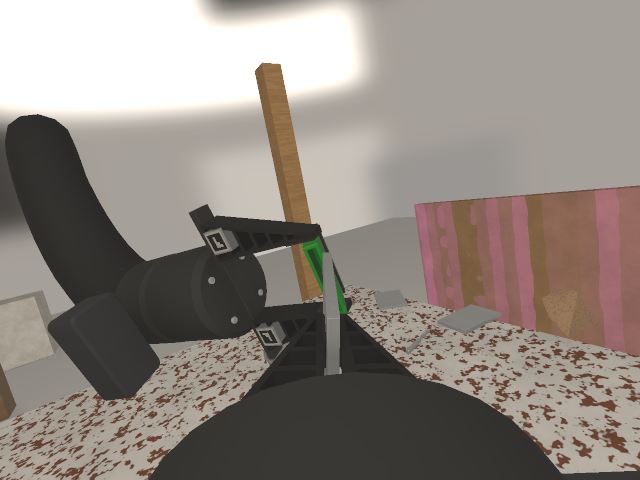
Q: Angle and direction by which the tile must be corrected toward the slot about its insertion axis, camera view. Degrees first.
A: 22° counterclockwise
